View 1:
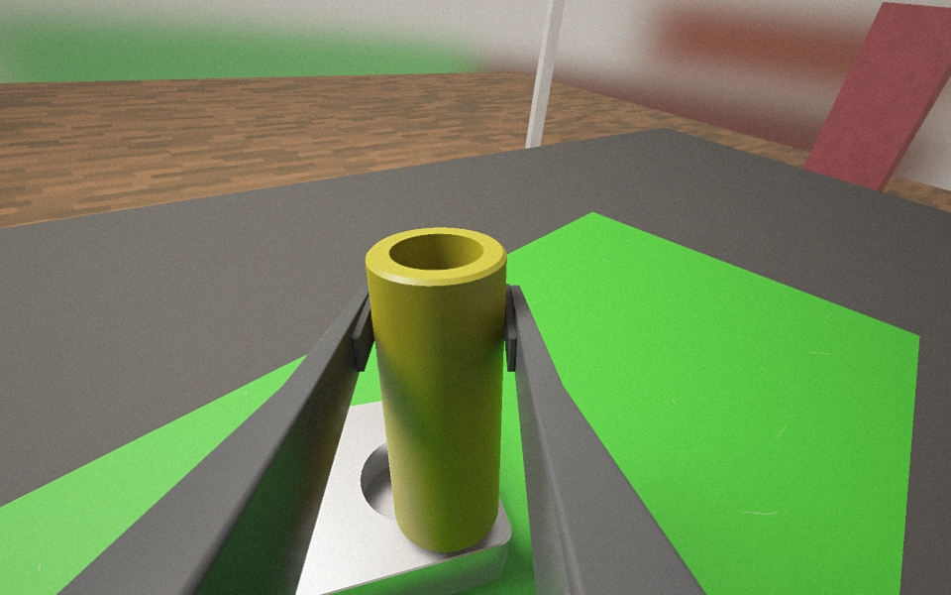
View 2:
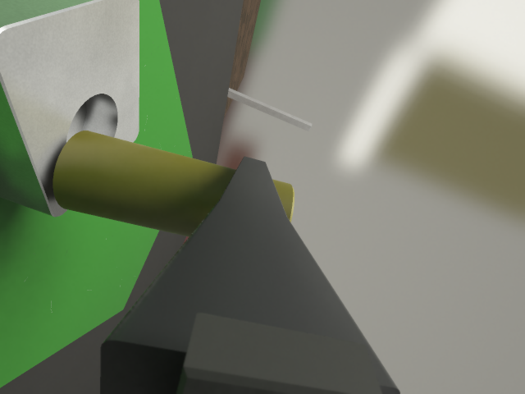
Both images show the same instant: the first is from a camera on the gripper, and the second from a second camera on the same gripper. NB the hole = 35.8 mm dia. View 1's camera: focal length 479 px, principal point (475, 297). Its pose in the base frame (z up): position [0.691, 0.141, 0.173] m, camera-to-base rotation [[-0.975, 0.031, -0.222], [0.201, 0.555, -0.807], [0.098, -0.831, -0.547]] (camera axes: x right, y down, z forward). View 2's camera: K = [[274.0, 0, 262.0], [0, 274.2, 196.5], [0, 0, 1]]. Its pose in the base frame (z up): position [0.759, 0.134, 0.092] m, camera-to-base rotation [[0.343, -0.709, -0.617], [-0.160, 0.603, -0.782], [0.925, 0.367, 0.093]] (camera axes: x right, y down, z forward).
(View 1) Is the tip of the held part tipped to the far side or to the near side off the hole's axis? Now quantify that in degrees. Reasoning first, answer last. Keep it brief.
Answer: If it were straight, the held part would be seen about 33° from end-on
It's seen about 39° from end-on
Its back end leans 39 - 33 = 6° to the far side, so its tip points to the near side
Answer: 6° to the near side
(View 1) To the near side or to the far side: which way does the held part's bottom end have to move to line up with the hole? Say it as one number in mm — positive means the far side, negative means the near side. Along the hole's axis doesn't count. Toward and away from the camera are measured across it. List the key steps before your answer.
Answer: View 1: tip at (447, 503), hole at (411, 475)
View 2: tip at (80, 170), hole at (95, 133)
Let g be the gap along the axis, d the offset away from view 1's camera, and s the offset to the right in view 1
s ≈ 13.2 mm
In view 1 it looks -9.1 mm out along the axis: 0.59 g + 0.81 d - 0.05 s = -9.1
In view 2 it looks 0.0 mm out along the axis: 0.88 g + 0.41 d + 0.22 s = 0.0
Solving: g = 2.4 mm, d = -12.1 mm
Answer: 12.1
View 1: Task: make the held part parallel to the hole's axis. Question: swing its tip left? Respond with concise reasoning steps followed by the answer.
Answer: Tip at (447, 503)
50 mm back along its center line: (442, 386)
If it were straight, that would be at (458, 397)
The difference has a component of 16.9 px left
At about 3.51 px/mm, that's 16.9 / 3.51 = 4.8 mm
Its back end leans asin(4.8 / 50) = 6° that way, so its tip points right
Answer: Yes
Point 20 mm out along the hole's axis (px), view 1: (412, 438)
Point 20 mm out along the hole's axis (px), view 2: (138, 150)
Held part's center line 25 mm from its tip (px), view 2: (139, 184)
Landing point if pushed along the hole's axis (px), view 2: (74, 168)
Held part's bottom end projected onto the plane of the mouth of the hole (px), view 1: (446, 508)
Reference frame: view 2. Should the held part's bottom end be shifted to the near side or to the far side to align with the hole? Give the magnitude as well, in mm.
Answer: 3.5 mm to the far side
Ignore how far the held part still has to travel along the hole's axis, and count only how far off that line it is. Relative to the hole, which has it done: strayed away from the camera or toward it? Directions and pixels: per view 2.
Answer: toward
